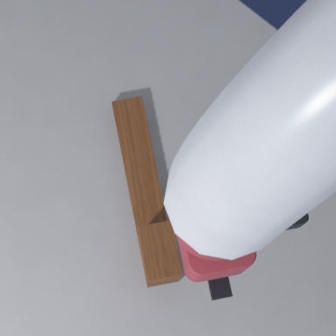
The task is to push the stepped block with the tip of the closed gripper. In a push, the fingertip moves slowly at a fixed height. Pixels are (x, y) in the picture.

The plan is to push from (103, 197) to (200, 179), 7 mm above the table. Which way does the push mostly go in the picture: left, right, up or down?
right

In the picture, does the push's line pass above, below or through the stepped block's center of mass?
Above it

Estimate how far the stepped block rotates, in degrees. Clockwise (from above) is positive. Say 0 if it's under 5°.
52
